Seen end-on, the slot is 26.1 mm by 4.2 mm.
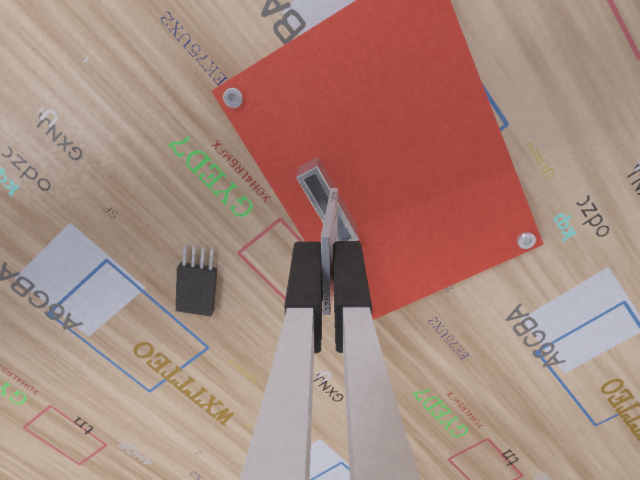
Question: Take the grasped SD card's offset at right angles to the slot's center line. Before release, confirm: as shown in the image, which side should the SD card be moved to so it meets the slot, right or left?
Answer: Left

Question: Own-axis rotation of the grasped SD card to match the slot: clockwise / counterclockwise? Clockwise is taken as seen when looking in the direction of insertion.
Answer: counterclockwise

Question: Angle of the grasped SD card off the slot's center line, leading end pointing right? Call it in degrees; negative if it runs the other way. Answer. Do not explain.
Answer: 5

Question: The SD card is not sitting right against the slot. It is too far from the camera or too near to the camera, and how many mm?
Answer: Too far from the camera, by 1.5 mm.

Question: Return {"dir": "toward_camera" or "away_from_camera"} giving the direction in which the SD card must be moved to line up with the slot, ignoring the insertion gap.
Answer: {"dir": "toward_camera"}

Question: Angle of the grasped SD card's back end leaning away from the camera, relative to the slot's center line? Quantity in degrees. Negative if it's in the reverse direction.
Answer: 4

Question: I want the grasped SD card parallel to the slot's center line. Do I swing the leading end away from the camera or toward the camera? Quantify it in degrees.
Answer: away, 4 degrees

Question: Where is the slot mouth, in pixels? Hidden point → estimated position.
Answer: [328, 210]

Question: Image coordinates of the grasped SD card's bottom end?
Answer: [334, 222]

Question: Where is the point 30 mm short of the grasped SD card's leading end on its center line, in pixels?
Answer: [326, 273]

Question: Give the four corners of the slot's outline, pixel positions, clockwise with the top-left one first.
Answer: [303, 180], [314, 174], [352, 238], [341, 243]

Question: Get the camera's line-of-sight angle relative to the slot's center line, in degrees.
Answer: 20 degrees

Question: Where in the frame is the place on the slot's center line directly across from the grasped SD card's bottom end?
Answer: [328, 218]

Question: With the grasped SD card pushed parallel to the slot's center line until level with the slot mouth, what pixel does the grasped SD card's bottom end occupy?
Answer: [334, 214]

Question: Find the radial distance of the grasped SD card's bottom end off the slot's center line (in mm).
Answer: 2.4 mm
